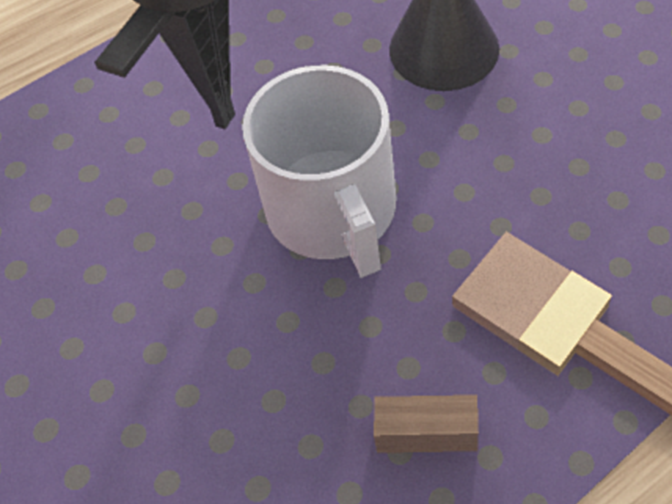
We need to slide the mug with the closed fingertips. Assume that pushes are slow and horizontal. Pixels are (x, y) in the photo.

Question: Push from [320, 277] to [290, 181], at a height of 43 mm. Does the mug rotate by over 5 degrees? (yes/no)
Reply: yes
